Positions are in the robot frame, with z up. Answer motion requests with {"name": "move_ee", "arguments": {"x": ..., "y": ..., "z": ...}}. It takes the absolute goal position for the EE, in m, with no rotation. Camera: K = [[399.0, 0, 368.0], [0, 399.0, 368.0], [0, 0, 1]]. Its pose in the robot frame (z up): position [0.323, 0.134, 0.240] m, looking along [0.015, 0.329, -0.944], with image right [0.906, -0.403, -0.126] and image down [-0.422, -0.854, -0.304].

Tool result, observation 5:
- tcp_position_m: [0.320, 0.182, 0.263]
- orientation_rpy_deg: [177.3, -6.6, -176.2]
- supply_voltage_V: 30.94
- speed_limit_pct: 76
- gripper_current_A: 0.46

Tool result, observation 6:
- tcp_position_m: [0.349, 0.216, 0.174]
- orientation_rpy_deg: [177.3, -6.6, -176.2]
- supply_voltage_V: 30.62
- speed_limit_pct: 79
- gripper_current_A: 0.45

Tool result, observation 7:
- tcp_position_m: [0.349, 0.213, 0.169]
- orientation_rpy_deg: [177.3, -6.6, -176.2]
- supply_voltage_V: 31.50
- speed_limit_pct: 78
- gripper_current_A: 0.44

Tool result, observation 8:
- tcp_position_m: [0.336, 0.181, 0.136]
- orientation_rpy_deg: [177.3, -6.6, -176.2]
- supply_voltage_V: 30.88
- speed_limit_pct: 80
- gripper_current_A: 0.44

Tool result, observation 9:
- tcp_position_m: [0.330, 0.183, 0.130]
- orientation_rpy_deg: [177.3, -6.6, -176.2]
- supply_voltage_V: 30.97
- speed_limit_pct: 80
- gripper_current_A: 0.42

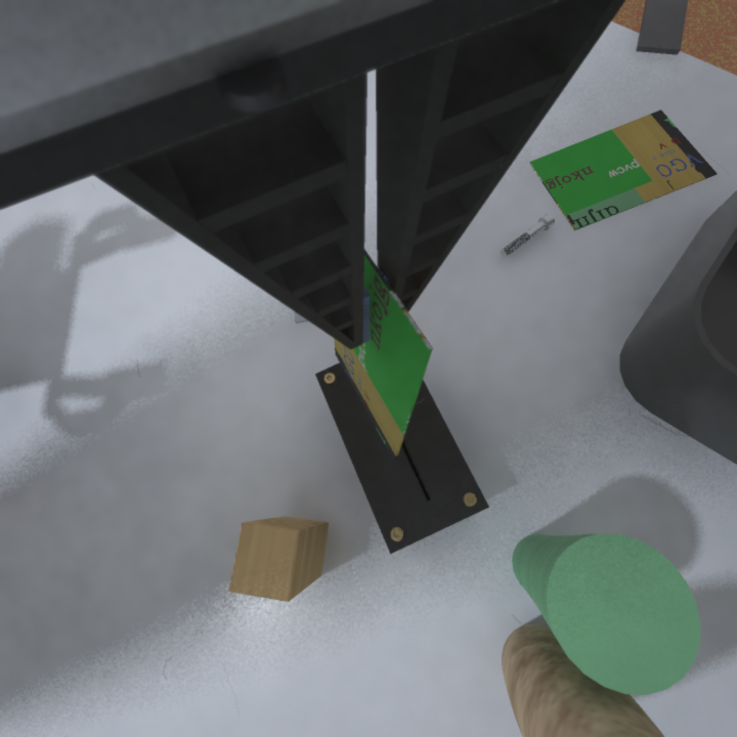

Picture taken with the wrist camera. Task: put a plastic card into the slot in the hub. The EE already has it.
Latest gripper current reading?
0.42 A

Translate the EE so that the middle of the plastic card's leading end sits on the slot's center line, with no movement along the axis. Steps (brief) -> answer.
Now at [0.330, 0.183, 0.130]
Move by [0.008, -0.018, 0.000]
x: 0.330 + 0.008 = 0.338
y: 0.183 - 0.018 = 0.165
z: 0.130 + 0.000 = 0.130
Answer: {"name": "move_ee", "arguments": {"x": 0.338, "y": 0.165, "z": 0.130}}
